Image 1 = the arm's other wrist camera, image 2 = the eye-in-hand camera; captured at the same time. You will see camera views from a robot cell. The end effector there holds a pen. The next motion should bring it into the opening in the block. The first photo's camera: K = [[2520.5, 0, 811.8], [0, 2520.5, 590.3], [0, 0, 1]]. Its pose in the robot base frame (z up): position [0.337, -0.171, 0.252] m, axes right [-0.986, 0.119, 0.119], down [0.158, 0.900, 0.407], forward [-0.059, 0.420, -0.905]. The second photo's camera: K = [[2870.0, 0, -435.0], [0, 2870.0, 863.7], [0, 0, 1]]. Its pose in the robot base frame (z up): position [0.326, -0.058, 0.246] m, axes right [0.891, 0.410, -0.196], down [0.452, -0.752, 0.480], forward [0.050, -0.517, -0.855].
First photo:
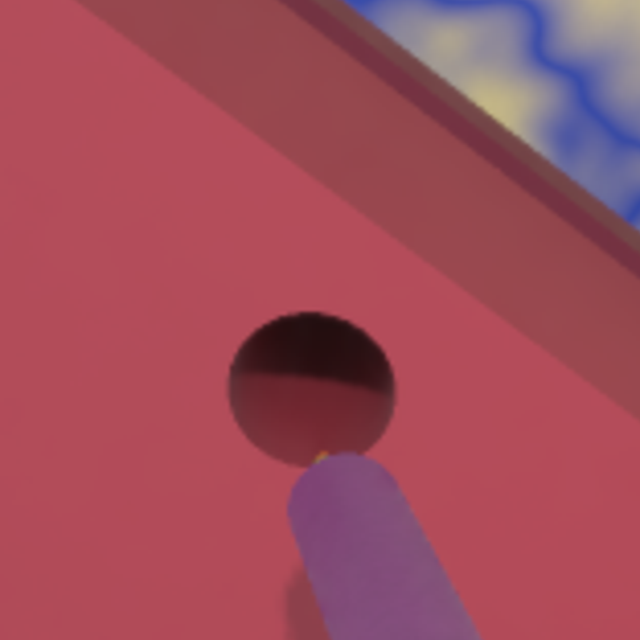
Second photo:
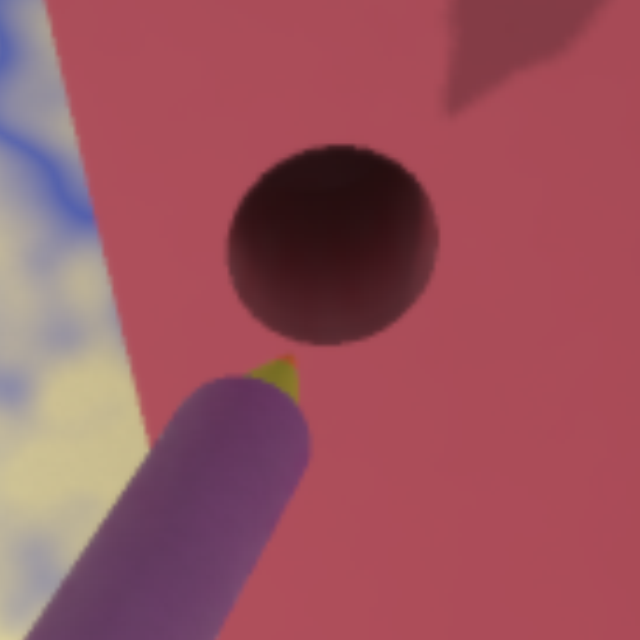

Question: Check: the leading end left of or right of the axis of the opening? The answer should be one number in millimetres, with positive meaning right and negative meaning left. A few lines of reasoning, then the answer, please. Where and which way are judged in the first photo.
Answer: Leading end at [323, 458], opening at [312, 391]
Gap along the axis ≈ 20.9 mm
Pushed straight in, it lands at [337, 365]
Its miss has a component of 20.9 px right
Scale that way ≈ 12.64 px/mm
Offset = 20.9 / 12.64 = 1.7 mm
=> 1.7
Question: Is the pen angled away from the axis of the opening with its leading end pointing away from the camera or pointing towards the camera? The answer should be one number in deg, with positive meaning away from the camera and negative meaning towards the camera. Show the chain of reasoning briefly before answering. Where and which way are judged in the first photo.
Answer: Leading end at [323, 458]
30 mm back along its center line: [374, 572]
If it were straight, that would be at [296, 631]
The difference has a component of 66.3 px towards the camera
At about 14.62 px/mm, that's 66.3 / 14.62 = 4.5 mm
Its tail end leans asin(4.5 / 30) = 9° that way, so its leading end points away from the camera
=> 9
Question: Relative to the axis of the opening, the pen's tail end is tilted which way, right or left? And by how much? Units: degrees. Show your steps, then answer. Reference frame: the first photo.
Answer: Leading end at [323, 458]
30 mm back along its center line: [374, 572]
If it were straight, that would be at [296, 631]
The difference has a component of 67.2 px right
At about 16.33 px/mm, that's 67.2 / 16.33 = 4.1 mm
Its tail end leans asin(4.1 / 30) = 8° that way, so its leading end points left
=> 8° right
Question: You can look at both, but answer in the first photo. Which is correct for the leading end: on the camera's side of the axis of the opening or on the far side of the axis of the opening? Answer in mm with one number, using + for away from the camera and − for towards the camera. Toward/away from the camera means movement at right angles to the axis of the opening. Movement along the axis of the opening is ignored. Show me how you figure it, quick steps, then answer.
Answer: The first photo: leading end at [323, 458], opening at [312, 391]
The second photo: leading end at [289, 359], opening at [331, 246]
Let g be the gap along the axis, d the offset away from the first photo's camera, and s the offset to the right in the first photo
s ≈ 1.7 mm
In the first photo it looks 4.7 mm out along the axis: 0.34 g + 0.94 d - 0.01 s = 4.7
In the second photo it looks 6.1 mm out along the axis: 0.29 g - 0.51 d - 0.81 s = 6.1
Solving: g = 21.2 mm, d = -2.6 mm
=> -2.6
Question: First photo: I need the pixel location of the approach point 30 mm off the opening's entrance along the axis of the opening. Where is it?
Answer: [286, 534]
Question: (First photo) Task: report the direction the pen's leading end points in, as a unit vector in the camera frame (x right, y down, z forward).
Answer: [-0.28, -0.29, 0.92]
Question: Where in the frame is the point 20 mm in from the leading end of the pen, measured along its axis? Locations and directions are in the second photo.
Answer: [218, 478]
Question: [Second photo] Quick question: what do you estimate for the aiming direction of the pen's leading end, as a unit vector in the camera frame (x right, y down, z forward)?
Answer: [0.39, -0.46, 0.80]
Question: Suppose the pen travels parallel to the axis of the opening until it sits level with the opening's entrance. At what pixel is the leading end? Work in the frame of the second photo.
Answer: [283, 254]
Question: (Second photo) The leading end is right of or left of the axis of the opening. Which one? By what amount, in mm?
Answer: 3.1 mm left
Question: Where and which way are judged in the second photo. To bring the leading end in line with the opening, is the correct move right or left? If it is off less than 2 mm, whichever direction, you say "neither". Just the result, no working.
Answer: right
